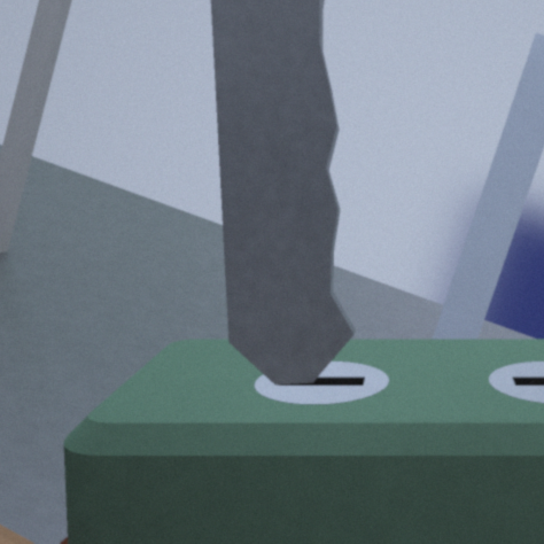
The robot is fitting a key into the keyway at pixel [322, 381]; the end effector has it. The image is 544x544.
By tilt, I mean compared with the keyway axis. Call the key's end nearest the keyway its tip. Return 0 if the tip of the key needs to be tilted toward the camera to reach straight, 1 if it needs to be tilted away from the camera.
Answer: 1
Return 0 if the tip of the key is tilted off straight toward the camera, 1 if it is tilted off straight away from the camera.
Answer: 0
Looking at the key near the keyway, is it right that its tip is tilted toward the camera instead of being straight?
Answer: Yes
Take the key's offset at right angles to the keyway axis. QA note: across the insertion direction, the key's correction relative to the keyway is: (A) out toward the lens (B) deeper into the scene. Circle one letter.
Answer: B
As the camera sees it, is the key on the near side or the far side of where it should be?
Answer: the near side
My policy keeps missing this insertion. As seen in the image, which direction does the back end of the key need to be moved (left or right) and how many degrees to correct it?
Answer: Right, 2 degrees
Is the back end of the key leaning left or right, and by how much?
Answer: Left, 2°
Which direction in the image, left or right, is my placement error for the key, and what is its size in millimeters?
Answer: Left, 2.2 mm
